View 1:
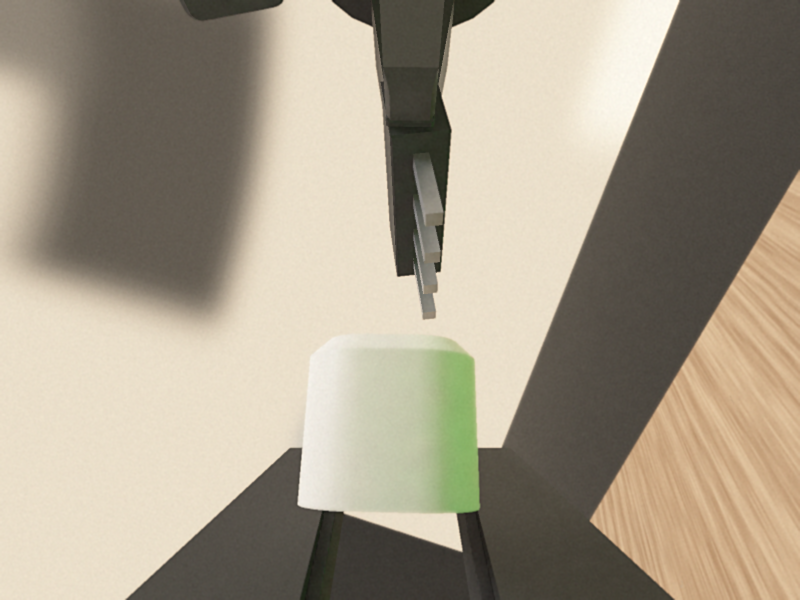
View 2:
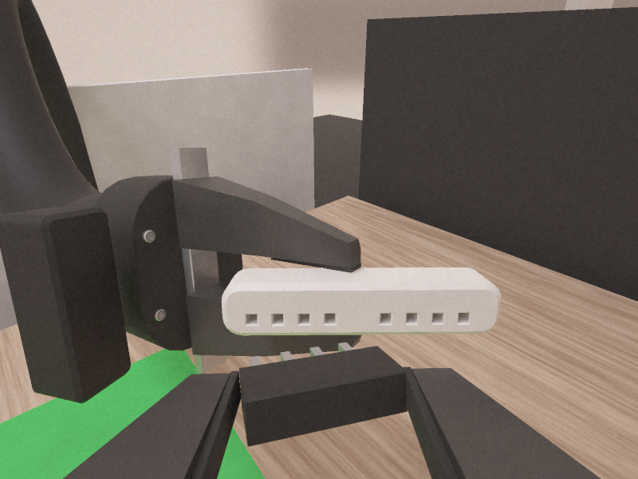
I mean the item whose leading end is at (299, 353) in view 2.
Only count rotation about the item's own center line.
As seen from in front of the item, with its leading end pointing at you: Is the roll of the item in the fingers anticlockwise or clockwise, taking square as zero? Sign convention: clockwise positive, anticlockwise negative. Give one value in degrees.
+1
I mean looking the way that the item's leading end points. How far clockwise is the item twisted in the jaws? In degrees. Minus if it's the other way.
-1
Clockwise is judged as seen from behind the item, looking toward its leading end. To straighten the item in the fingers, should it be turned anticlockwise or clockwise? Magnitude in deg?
1° clockwise
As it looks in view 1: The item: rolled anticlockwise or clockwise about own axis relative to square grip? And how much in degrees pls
1° clockwise
